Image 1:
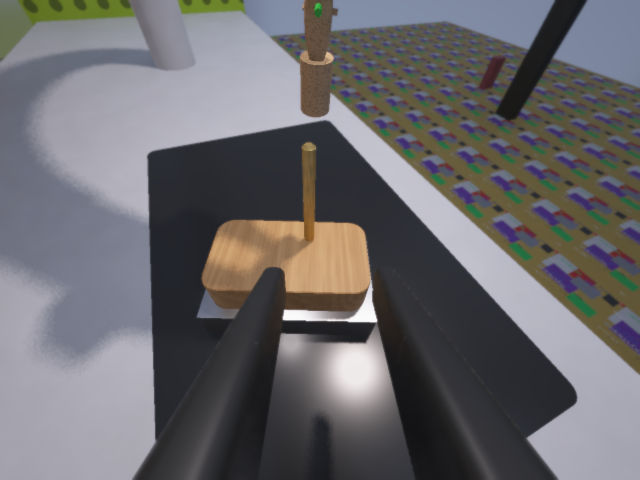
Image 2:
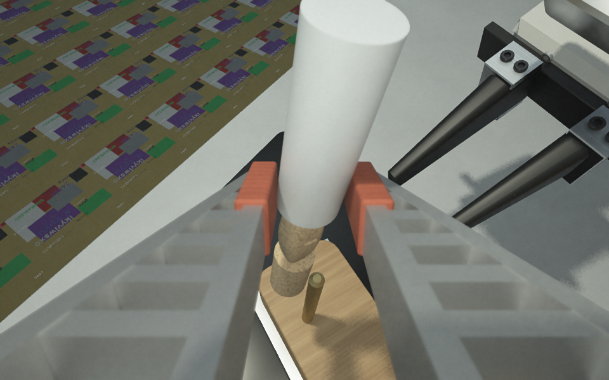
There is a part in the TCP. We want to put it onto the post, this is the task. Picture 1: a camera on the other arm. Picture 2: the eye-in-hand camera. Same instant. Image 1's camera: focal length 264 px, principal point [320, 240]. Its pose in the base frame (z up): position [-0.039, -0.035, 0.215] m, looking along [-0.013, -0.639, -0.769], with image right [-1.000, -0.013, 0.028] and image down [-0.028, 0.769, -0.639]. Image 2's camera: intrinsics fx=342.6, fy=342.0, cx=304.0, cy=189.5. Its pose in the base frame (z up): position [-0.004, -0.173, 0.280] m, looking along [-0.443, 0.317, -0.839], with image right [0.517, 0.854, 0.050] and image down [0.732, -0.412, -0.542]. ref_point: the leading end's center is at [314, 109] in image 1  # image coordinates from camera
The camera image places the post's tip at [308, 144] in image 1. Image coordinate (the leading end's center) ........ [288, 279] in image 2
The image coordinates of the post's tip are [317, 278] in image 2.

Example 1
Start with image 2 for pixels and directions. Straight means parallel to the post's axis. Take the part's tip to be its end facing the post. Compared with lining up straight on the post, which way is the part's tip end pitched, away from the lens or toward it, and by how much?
Toward the lens, 5°

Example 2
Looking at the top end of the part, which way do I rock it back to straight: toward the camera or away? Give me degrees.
Toward the camera, 5°

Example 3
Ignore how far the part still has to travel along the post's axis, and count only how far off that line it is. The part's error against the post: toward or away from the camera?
Toward

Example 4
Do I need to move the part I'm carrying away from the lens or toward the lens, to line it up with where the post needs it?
I need to move it away from the lens.

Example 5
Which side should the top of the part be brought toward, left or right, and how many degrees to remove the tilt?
Left, 4°
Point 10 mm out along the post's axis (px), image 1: [308, 121]
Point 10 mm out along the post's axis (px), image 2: [319, 269]
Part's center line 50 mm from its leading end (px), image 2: [309, 194]
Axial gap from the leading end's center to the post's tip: 10.0 mm
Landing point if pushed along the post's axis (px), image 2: [287, 288]
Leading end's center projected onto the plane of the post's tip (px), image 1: [314, 131]

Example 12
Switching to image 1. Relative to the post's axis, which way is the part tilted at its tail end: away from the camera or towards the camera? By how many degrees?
Towards, 7°

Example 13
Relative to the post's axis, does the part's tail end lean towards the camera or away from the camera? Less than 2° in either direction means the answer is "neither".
Towards
